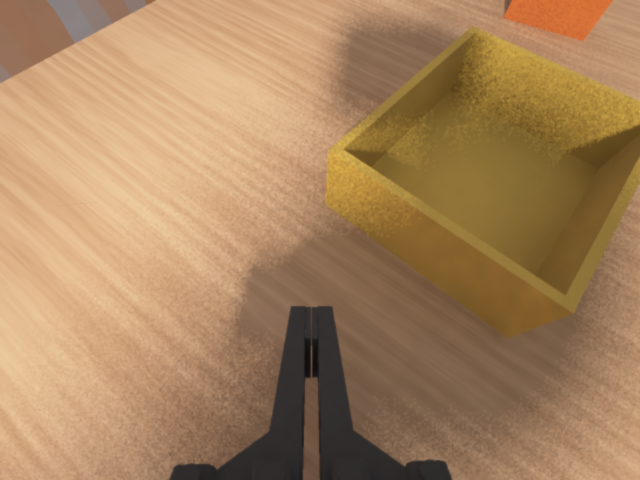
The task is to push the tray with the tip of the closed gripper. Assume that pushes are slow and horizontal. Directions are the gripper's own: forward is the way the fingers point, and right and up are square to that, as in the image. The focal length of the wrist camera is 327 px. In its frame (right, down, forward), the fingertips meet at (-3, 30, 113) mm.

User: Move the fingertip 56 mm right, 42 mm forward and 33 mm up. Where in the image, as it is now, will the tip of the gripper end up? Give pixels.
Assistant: (441, 198)

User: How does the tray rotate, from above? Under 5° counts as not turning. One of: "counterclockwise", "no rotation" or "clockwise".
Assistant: no rotation
